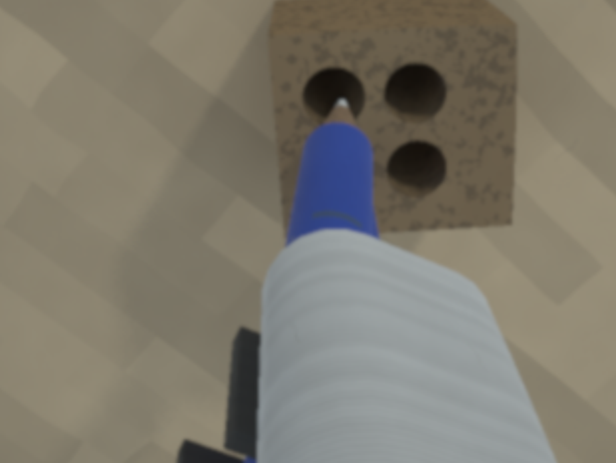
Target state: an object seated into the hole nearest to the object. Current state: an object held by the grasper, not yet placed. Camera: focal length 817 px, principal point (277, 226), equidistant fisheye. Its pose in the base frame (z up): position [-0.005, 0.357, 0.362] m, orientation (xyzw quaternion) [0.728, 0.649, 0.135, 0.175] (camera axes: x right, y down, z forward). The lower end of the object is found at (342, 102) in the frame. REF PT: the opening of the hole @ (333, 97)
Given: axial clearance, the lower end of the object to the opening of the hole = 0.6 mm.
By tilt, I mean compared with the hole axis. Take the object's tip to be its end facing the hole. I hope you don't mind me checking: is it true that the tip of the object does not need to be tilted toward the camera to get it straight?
Yes
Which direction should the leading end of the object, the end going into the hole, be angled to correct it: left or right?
left
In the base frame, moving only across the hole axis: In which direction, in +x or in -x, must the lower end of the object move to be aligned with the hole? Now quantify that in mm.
1.0 mm -x
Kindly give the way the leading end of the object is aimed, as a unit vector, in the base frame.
[-0.04, 0.08, -1.00]
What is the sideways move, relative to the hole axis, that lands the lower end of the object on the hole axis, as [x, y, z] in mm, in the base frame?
[-1.0, -1.7, 0.0]
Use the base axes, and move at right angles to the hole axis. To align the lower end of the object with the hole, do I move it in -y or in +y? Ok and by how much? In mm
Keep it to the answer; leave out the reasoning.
1.7 mm -y
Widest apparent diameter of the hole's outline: 64 px
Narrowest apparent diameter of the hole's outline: 61 px
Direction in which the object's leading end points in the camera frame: [0.10, -0.47, 0.88]
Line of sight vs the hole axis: 17°
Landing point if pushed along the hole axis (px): (342, 101)
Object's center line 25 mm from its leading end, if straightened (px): (348, 141)
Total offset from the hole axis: 2.0 mm
